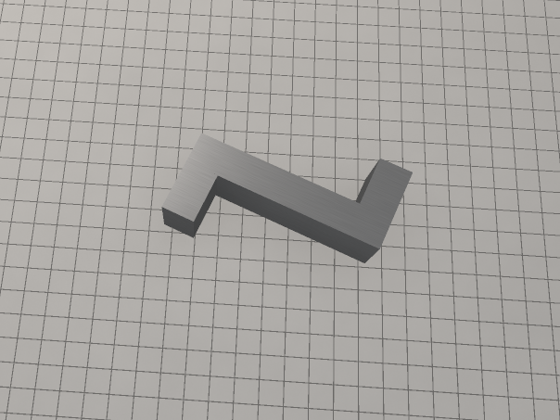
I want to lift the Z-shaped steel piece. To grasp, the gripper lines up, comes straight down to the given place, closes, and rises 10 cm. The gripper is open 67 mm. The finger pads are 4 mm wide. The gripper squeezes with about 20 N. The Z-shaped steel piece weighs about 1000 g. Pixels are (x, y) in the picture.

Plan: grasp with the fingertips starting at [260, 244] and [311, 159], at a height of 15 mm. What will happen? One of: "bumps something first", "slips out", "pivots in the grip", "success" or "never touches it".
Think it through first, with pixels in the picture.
Way in: clear.
The fingers overlap it by 17 mm from their tips.
Width at the pads: 21 mm
Once gripped, the pads press on it about 5° from head-on.
Weight: about 1000 g
Center of mass: [284, 199], 2 mm horizontally from the middle of where it's gripped
The pads can hold that.
Answer: success
